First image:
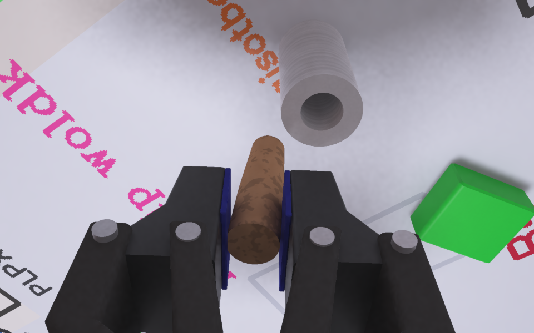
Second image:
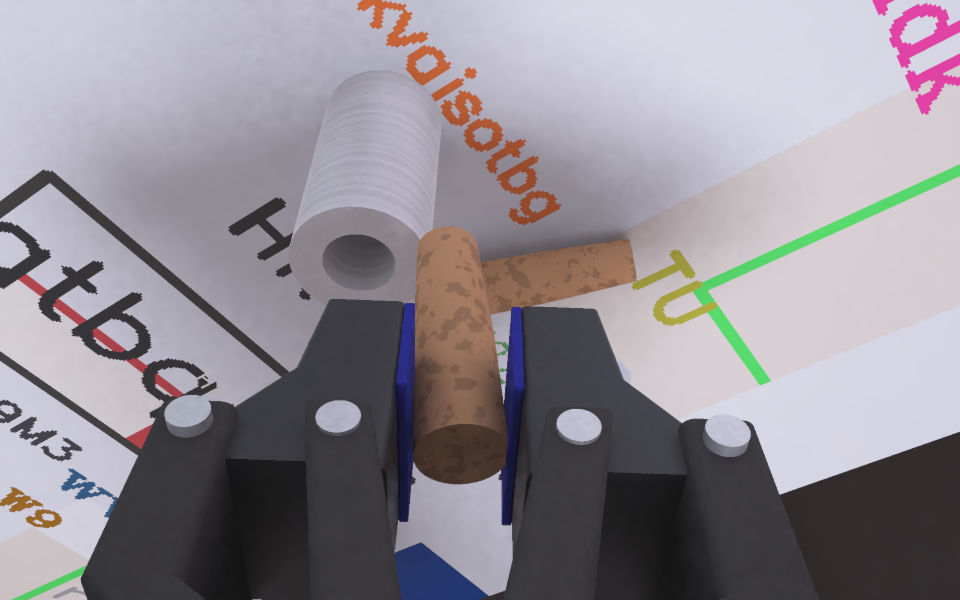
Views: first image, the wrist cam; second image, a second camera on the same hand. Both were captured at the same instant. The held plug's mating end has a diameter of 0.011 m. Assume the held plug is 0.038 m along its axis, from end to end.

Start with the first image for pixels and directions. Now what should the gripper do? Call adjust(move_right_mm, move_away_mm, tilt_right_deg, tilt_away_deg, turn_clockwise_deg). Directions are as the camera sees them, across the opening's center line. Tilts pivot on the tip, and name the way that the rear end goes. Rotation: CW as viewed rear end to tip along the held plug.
adjust(15.5, -6.6, 5, 1, 0)
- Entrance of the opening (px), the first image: (321,112)
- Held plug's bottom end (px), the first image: (268,149)
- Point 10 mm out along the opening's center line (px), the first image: (325,130)
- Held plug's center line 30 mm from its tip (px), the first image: (256,219)
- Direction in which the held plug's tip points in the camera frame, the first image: [0.09, -0.56, 0.83]
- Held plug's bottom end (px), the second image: (447,249)
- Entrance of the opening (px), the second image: (359,263)
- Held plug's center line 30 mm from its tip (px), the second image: (458,401)
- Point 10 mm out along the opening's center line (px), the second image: (351,305)
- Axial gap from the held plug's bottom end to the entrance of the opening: 6.4 mm
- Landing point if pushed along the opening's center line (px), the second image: (449,223)
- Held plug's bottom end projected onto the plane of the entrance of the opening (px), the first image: (268,137)

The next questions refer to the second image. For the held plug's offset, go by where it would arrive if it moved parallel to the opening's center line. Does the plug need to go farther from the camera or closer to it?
Farther from the camera, by 10.3 mm.

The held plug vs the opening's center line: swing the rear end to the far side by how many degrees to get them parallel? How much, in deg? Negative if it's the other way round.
-0.2

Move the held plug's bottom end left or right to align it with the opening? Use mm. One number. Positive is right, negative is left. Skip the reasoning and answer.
-13.3

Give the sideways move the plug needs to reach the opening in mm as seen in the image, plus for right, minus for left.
-13.3 mm
